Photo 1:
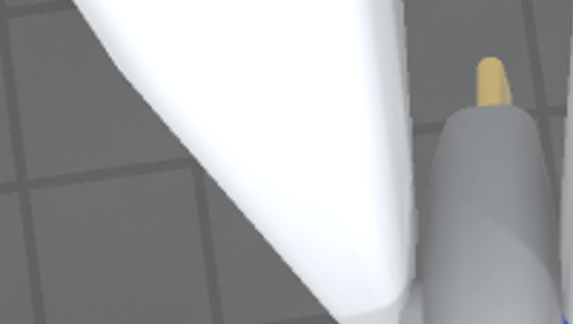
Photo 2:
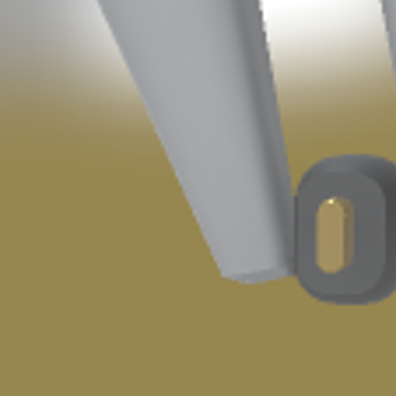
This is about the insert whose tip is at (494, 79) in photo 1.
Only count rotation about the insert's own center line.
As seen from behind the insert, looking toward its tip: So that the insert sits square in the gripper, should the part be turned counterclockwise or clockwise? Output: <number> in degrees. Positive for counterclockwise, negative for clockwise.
-11
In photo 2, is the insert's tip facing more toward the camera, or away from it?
toward
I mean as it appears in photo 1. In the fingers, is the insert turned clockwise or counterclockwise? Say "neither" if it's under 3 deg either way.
counterclockwise
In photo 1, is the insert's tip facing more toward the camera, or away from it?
away
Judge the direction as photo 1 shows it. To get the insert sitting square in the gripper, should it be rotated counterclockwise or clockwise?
clockwise
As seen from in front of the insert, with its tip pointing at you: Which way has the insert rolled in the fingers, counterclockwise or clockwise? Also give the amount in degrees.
11 deg clockwise
